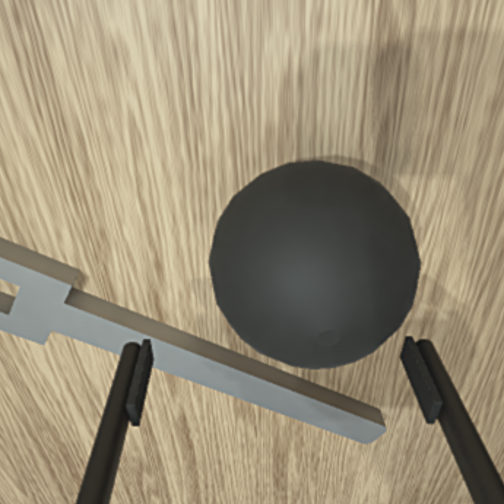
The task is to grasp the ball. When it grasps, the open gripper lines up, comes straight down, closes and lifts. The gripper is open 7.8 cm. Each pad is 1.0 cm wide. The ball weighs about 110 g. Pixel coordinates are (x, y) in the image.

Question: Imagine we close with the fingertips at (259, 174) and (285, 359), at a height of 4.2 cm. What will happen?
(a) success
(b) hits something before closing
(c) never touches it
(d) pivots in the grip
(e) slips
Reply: a
